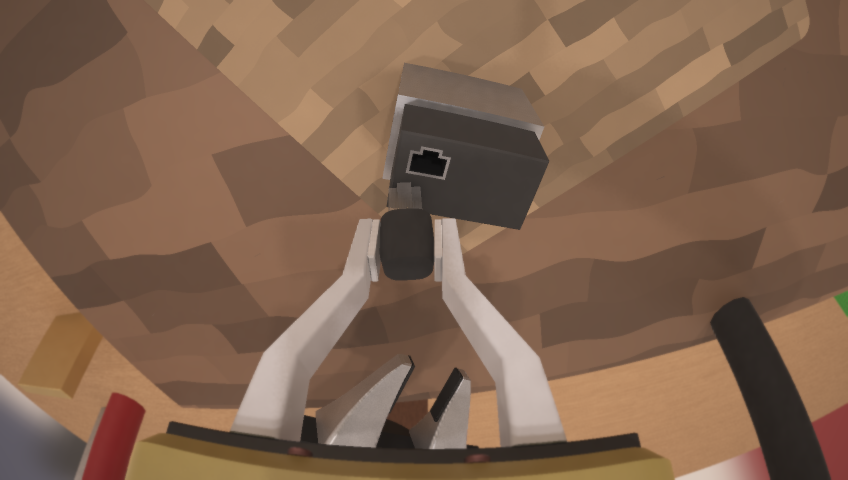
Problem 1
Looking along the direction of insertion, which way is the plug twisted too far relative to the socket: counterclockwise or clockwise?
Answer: counterclockwise
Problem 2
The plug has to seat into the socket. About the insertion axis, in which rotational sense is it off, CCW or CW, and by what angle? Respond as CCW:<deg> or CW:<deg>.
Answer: CCW:13
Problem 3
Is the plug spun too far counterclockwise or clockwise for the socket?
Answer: Counterclockwise
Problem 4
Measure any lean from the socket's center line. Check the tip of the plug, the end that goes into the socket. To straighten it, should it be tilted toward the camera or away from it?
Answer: Away from it
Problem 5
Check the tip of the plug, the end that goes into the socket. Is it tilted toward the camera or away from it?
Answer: Toward the camera
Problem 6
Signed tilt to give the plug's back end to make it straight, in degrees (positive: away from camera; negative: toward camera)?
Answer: -6°
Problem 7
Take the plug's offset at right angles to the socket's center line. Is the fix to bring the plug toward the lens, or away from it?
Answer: Toward the lens, 12.0 mm.
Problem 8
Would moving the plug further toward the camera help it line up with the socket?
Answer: Yes
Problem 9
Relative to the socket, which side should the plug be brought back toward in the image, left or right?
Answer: Right
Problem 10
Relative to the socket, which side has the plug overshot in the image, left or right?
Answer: Left
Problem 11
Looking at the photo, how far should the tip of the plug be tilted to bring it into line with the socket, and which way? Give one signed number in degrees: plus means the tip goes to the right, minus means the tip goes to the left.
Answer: 4°
